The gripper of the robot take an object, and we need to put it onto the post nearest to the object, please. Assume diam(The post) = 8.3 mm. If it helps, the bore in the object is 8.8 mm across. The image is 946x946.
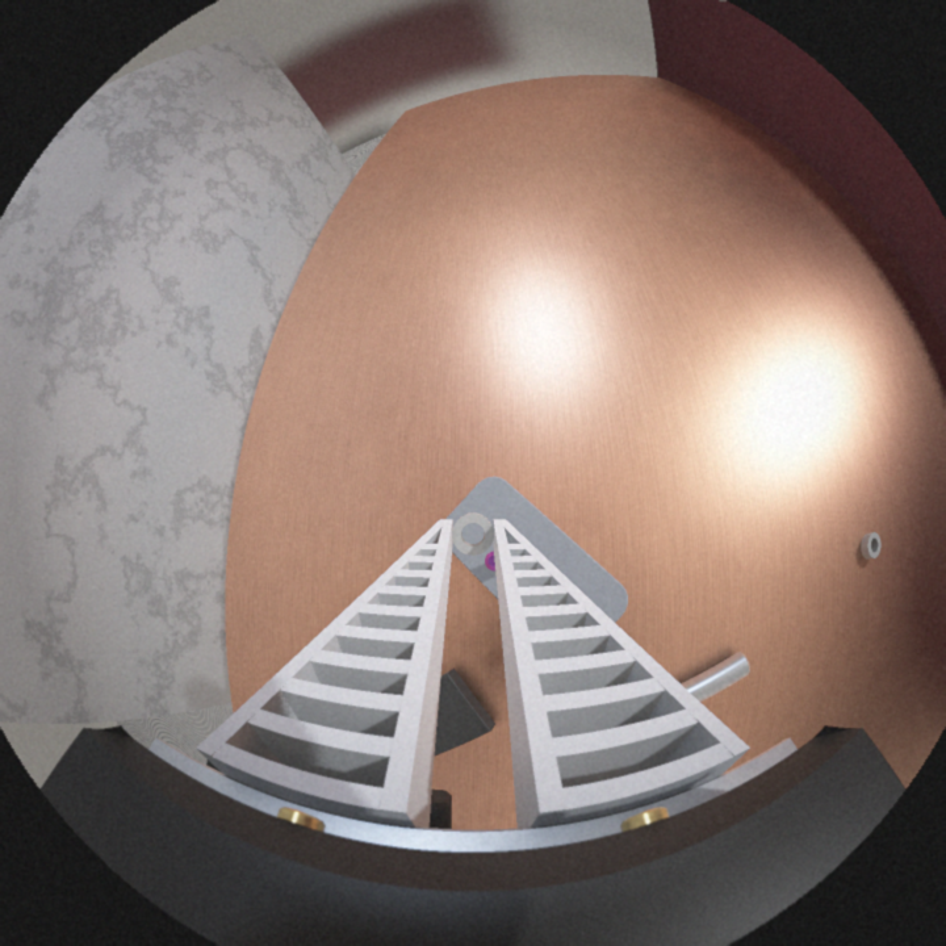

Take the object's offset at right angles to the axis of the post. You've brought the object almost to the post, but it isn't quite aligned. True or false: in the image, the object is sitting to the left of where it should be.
True
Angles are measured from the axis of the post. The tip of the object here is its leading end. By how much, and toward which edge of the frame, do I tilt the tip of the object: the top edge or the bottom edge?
12° toward the bottom edge
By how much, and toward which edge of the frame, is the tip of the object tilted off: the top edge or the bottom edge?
12° toward the top edge
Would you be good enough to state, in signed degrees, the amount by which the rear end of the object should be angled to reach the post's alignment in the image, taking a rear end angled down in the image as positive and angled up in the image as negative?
-12°
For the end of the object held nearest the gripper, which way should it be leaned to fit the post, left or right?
left
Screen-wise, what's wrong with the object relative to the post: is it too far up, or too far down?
It's too far up on the screen.
